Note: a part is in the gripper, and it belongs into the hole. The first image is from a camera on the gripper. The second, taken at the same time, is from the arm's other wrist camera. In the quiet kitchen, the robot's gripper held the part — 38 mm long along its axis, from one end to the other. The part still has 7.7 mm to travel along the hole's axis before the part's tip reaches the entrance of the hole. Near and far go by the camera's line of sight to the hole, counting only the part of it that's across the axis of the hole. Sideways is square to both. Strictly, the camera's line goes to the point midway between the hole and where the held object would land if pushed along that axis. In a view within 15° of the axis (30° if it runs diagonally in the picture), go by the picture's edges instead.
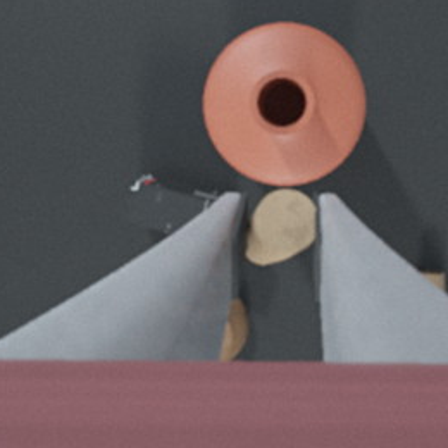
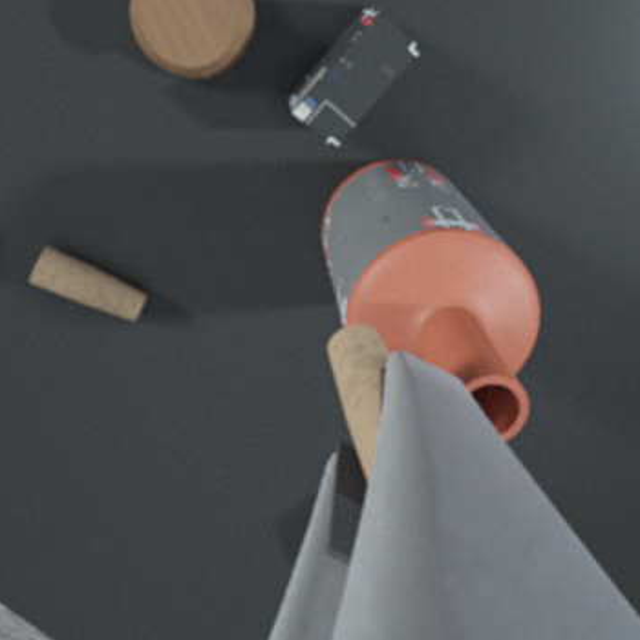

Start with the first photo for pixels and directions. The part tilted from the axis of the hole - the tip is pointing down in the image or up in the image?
Down

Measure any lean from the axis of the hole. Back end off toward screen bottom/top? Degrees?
Toward screen top, 17°

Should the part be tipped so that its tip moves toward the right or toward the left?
Its tip should move toward the right.

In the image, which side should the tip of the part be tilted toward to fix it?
Right

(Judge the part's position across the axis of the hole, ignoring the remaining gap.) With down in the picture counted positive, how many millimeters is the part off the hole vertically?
37.5 mm

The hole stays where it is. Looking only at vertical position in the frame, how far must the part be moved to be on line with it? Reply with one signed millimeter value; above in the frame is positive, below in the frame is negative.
+37.5 mm

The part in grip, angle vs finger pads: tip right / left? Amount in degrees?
Left, 10°

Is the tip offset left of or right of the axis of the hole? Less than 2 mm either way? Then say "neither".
Left

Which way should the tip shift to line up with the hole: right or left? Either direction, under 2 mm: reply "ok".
Right
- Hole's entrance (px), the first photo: (282, 102)
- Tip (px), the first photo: (263, 244)
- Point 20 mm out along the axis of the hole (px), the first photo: (280, 101)
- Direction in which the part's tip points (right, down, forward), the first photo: [-0.20, 0.22, 0.95]
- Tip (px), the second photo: (353, 344)
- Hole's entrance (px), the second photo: (489, 411)
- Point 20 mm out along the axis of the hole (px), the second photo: (516, 462)
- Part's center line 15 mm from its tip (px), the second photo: (376, 397)
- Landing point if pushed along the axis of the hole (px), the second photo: (349, 328)
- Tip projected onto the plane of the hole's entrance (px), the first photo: (264, 239)
